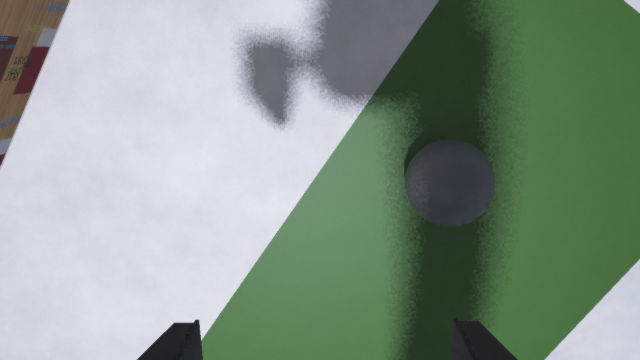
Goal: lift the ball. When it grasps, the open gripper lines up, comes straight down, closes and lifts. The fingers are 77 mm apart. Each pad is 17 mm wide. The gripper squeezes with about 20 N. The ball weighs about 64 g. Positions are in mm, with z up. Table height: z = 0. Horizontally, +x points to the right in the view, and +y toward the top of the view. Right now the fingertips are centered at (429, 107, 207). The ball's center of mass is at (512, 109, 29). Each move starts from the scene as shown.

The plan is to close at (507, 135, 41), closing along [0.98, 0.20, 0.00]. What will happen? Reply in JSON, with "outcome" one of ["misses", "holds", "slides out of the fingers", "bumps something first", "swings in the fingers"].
{"outcome": "slides out of the fingers"}

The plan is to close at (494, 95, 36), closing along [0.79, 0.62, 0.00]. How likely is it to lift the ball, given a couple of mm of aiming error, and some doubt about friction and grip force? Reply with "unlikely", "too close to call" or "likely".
unlikely

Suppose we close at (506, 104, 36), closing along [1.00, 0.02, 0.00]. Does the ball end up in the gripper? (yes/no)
yes

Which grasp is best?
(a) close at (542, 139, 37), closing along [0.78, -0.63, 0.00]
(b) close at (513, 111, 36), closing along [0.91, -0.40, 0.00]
(b)

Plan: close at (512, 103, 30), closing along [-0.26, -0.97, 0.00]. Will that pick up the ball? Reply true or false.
true

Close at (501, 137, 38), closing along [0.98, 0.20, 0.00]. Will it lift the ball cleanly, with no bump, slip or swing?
No

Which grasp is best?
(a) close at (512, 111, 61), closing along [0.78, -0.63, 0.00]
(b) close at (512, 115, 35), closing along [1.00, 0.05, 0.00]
(b)
